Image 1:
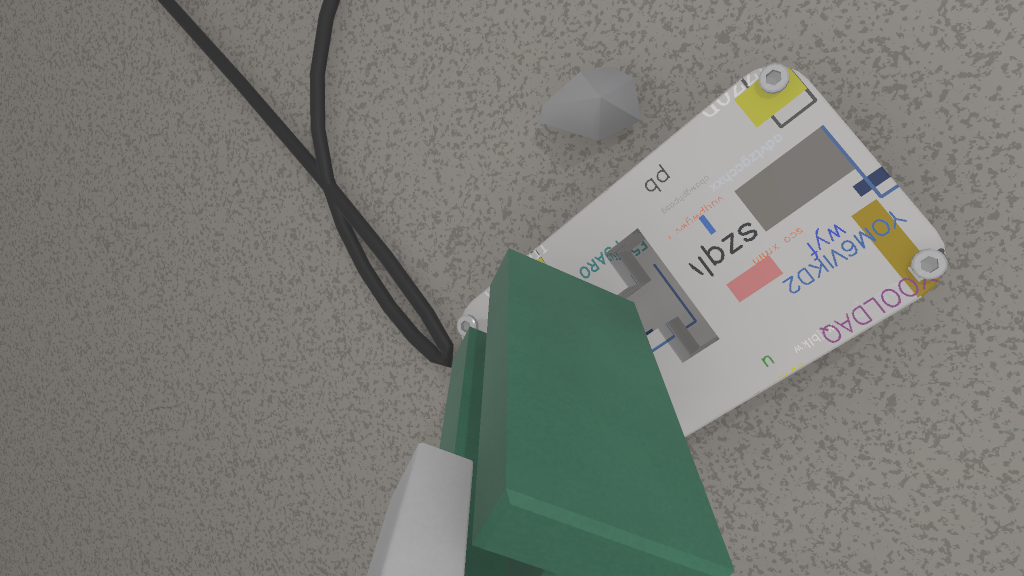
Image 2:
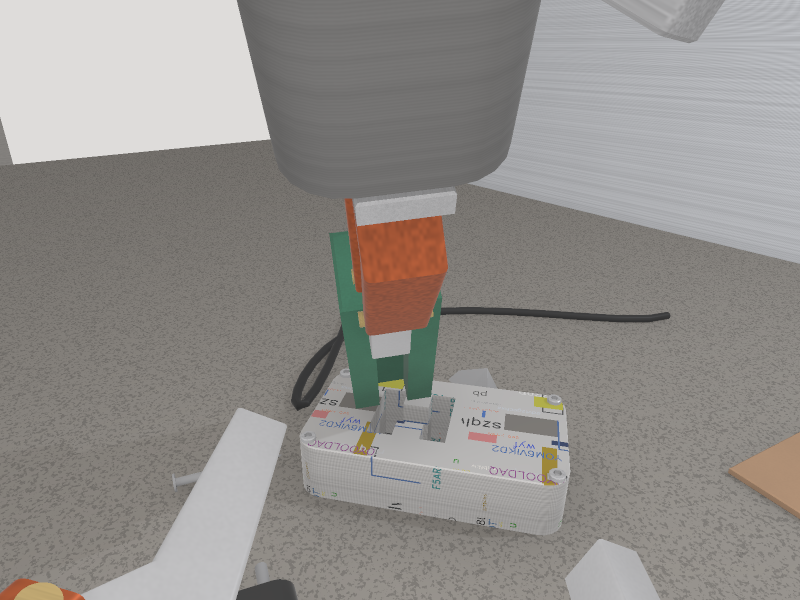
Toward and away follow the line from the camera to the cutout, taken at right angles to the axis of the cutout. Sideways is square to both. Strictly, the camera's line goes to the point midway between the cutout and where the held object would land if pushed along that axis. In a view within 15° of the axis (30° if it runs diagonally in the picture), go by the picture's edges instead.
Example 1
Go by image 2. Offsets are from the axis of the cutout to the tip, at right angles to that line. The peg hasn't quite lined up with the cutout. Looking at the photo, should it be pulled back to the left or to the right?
It should be pulled back to the right.

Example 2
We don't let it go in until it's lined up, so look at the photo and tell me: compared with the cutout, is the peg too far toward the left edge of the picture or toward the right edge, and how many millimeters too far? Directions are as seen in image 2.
Toward the left edge, 12 mm

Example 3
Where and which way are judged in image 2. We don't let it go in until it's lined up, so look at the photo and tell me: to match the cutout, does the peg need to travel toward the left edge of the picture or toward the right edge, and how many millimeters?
Toward the right edge, 12 mm

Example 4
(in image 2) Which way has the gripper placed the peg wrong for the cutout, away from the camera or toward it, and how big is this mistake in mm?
Away from the camera, 13 mm.

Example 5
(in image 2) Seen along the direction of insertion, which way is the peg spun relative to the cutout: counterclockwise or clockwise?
It's spun counterclockwise.

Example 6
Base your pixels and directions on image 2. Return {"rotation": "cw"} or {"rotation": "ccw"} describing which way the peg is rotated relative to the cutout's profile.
{"rotation": "ccw"}

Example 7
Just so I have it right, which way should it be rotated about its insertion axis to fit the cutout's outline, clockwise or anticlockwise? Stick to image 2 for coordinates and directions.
Clockwise

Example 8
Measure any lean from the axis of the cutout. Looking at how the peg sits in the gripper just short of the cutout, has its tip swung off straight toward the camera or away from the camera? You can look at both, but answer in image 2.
Its tip has swung 32° away from the camera.

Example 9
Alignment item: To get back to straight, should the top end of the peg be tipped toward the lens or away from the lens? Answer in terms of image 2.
The top end should be tipped 32° away from the lens.
